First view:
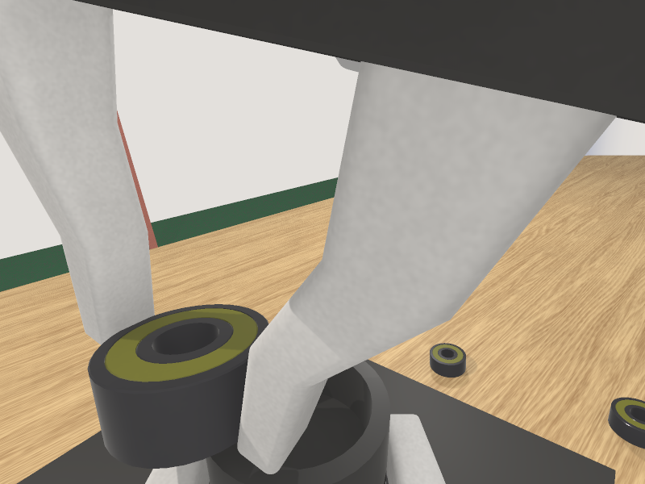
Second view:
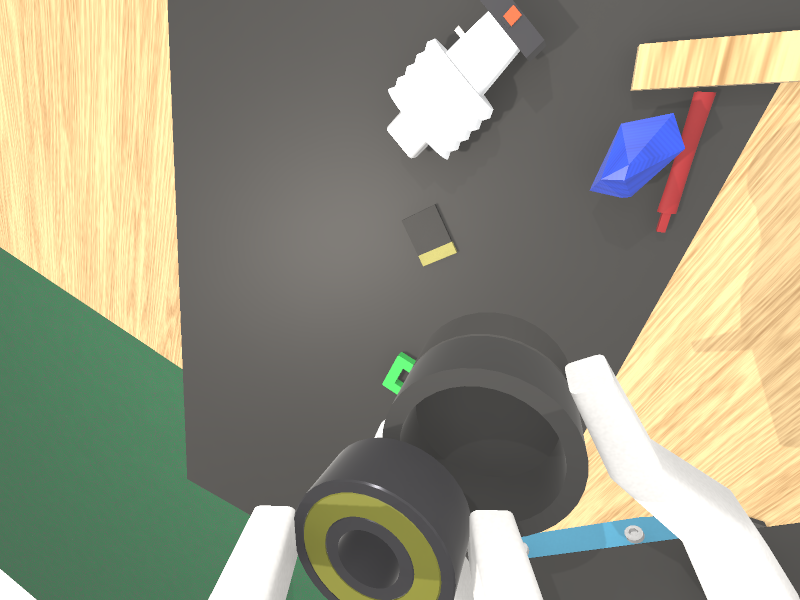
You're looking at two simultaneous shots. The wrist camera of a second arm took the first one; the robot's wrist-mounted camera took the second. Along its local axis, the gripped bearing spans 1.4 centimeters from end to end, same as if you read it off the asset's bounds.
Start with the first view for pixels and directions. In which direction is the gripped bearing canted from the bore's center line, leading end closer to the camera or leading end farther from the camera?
closer
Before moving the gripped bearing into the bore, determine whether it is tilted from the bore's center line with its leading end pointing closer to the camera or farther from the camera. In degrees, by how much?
6.3° closer
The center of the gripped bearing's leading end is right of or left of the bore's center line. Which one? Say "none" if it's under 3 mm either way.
left
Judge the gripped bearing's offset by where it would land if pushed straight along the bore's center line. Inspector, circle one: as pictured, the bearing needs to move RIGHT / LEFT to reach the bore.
Right
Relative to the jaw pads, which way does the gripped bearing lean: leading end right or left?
right
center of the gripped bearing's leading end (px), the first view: (195, 398)
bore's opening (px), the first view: (297, 397)
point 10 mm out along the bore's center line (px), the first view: (295, 360)
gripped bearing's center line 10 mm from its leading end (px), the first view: (189, 355)
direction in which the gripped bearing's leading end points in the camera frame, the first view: [0.04, 0.97, 0.23]
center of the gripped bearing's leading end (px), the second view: (395, 506)
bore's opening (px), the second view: (478, 458)
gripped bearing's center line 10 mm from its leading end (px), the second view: (376, 542)
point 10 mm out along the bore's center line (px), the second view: (471, 496)
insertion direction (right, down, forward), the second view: [0.28, -0.32, 0.90]
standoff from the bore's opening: 4.0 mm
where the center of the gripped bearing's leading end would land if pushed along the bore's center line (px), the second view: (400, 493)
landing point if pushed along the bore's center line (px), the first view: (198, 413)
